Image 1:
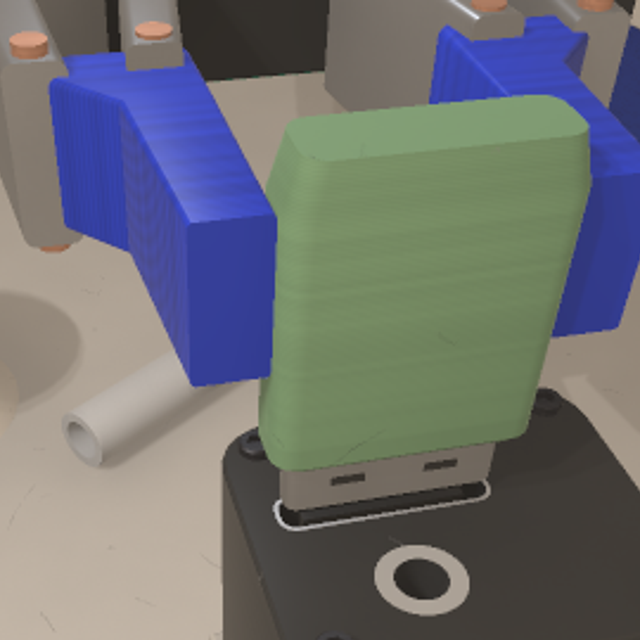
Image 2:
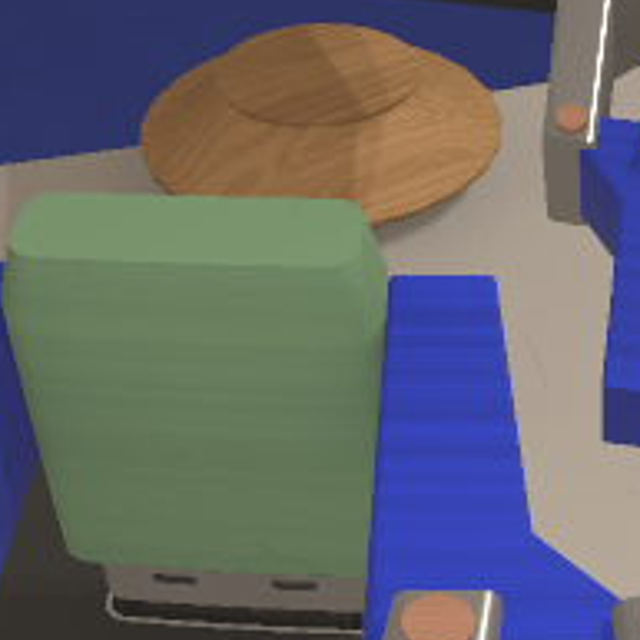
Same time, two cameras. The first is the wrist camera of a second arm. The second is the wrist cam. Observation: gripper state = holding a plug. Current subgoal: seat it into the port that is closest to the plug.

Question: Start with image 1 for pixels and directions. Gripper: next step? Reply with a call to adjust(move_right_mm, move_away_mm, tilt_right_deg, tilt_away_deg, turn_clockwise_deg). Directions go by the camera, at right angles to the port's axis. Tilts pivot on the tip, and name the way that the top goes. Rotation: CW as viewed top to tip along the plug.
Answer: adjust(0.1, 0.1, 0, 0, 0)
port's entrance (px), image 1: (383, 498)
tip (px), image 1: (384, 484)
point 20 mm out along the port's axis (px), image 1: (401, 376)
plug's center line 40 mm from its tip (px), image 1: (427, 197)
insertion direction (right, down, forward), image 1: [-0.01, 0.68, 0.73]
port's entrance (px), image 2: (243, 605)
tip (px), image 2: (241, 590)
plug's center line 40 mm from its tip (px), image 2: (194, 298)
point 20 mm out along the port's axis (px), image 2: (222, 478)
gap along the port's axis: 3 mm
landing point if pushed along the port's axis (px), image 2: (244, 605)
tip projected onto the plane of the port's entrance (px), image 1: (382, 499)
